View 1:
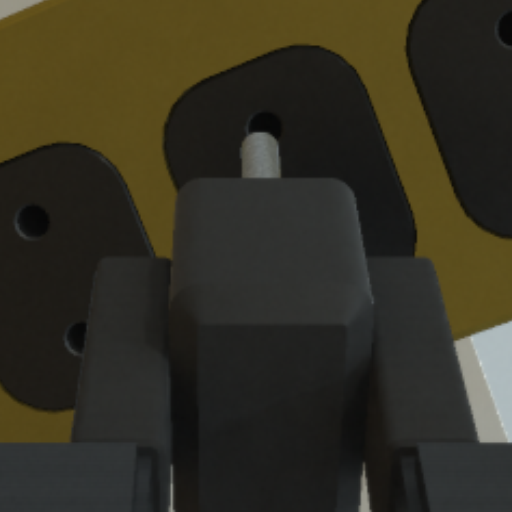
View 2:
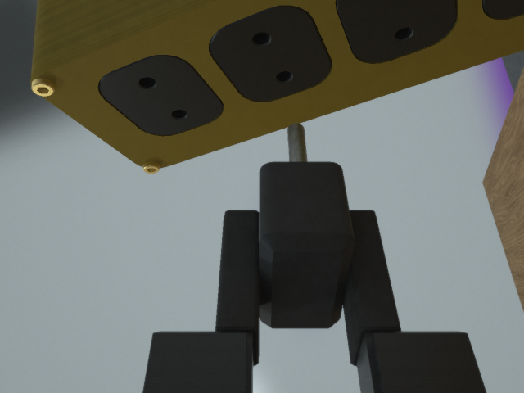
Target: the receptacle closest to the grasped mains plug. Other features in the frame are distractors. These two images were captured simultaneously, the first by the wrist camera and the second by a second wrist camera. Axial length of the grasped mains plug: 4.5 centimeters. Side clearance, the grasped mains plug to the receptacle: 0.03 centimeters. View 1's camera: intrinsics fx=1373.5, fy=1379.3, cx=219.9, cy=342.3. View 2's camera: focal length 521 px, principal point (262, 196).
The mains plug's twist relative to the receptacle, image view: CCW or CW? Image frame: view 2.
CW
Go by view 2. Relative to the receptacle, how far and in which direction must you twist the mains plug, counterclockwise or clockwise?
Twist it 23.3° counterclockwise.
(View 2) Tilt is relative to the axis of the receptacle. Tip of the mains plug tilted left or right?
Right
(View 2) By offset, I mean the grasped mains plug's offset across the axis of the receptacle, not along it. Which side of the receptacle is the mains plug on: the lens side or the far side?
the far side
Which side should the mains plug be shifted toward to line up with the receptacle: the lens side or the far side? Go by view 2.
the lens side
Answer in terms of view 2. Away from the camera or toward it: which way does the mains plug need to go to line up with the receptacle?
toward
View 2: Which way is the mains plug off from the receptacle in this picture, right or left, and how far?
Right, 1.1 mm
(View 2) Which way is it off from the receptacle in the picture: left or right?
Right
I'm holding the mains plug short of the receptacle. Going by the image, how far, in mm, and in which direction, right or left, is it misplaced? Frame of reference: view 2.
1.1 mm, right
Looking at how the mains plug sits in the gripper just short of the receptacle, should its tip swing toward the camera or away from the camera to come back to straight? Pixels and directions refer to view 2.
Its tip should swing 20.9° toward the camera.
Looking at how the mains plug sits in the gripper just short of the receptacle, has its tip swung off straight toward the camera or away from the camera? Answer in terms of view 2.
Its tip has swung 20.9° away from the camera.
